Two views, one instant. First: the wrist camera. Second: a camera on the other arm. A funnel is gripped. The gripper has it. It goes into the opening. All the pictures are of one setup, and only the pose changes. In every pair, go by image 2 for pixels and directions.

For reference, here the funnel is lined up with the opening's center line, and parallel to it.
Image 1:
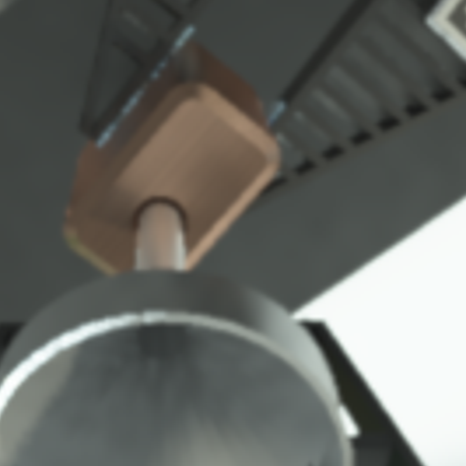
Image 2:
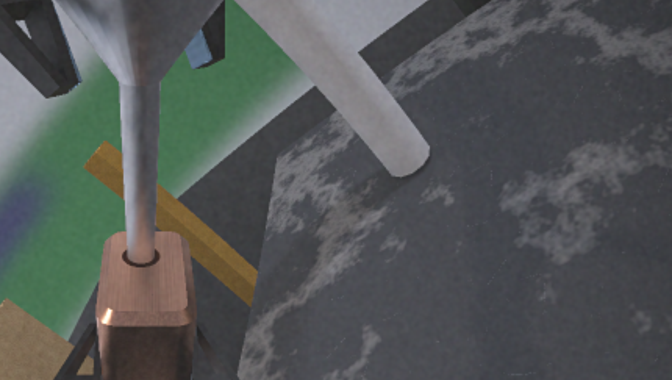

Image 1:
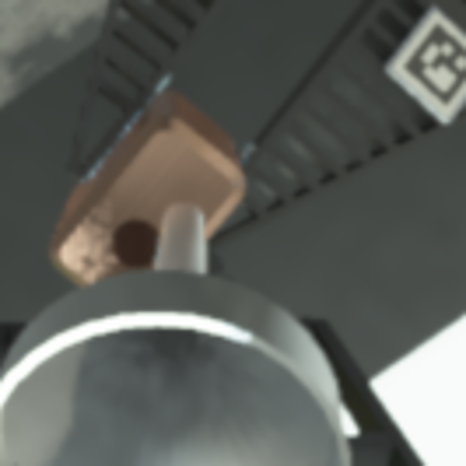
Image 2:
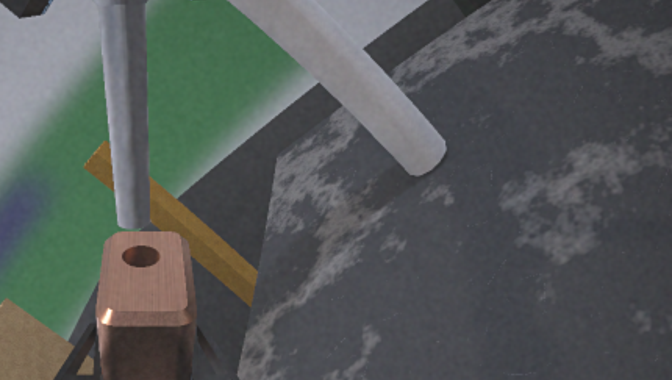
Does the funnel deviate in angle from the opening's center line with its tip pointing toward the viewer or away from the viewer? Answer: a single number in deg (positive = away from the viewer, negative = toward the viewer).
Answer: -6

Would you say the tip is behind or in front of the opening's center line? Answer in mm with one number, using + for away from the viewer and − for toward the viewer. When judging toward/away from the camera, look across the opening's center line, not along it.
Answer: -11

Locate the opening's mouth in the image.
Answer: [141, 256]

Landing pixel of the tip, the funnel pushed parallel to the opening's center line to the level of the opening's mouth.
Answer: [135, 286]

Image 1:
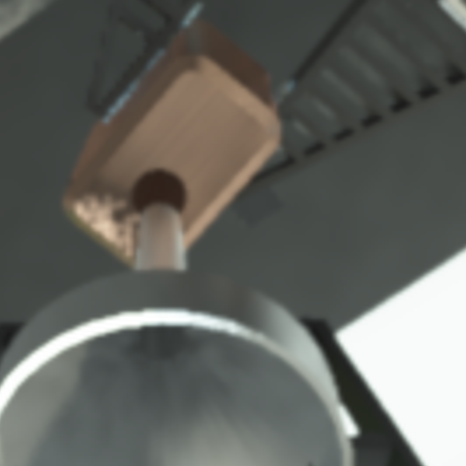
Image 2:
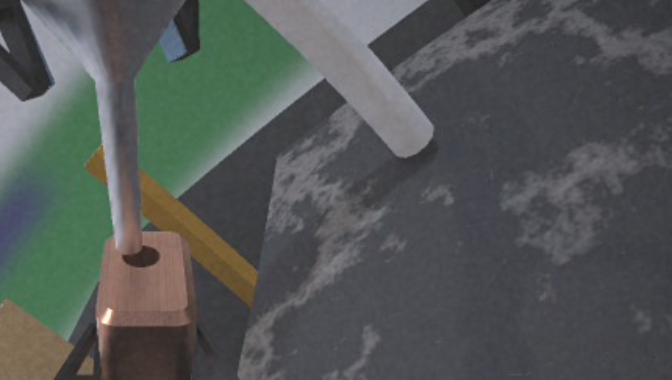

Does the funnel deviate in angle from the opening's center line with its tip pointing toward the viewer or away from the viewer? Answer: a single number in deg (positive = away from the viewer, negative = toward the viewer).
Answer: 1

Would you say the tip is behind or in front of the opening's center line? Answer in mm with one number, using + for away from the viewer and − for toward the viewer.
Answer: 3

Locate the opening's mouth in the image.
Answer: [141, 256]

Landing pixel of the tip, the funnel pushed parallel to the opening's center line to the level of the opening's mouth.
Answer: [129, 248]

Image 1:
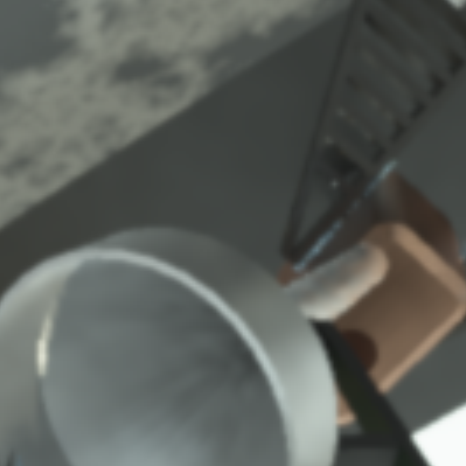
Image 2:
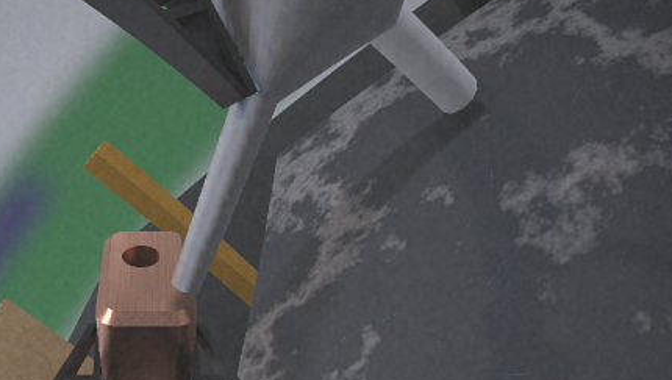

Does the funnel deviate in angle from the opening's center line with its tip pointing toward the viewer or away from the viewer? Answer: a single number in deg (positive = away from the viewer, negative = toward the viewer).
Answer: -11

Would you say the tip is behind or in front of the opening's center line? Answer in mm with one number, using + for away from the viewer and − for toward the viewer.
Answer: -13

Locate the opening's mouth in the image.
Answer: [141, 256]

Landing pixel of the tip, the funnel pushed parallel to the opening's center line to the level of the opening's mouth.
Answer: [185, 293]

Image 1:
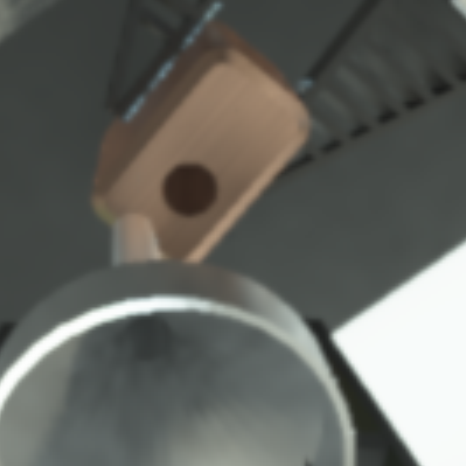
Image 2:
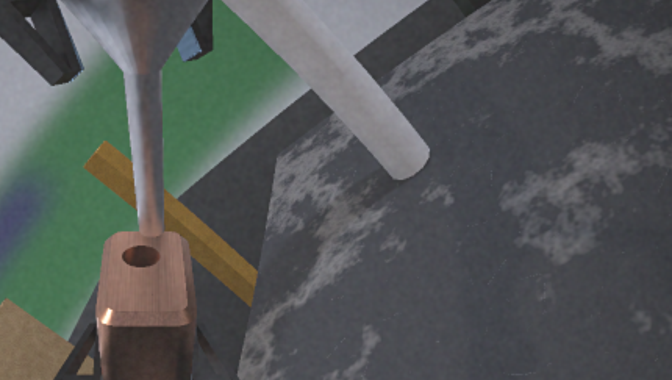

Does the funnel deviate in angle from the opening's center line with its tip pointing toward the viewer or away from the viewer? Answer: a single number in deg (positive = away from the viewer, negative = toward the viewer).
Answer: 2

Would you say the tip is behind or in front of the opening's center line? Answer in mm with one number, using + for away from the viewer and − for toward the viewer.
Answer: 11

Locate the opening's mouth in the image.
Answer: [141, 256]

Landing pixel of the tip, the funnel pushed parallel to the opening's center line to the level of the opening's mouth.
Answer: [151, 231]
